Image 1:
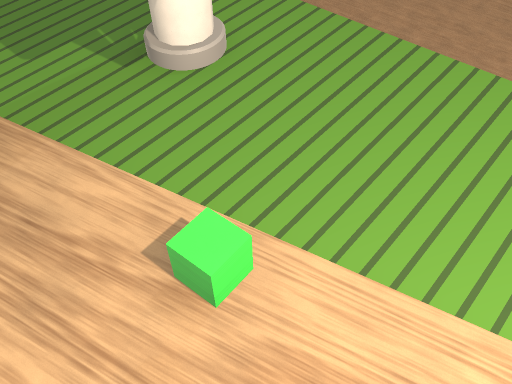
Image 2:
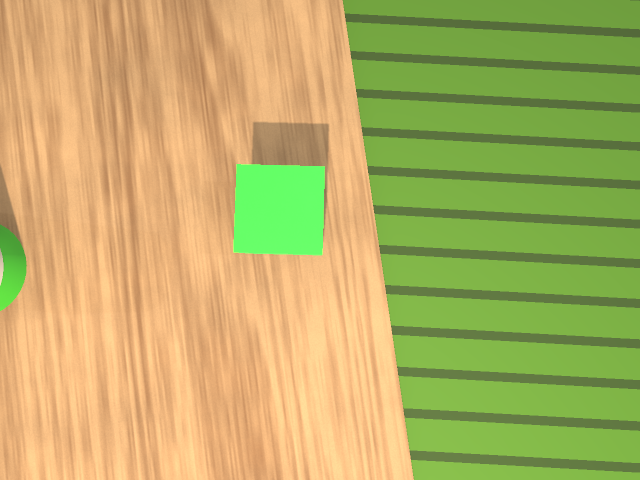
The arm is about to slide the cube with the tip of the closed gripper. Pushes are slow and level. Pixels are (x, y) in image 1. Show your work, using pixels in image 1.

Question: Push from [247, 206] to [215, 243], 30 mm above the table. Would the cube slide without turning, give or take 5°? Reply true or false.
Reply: Center of mass: [211, 256]
The line of the push goes through the center of mass.
That leaves almost no lever to turn it.
Answer: true
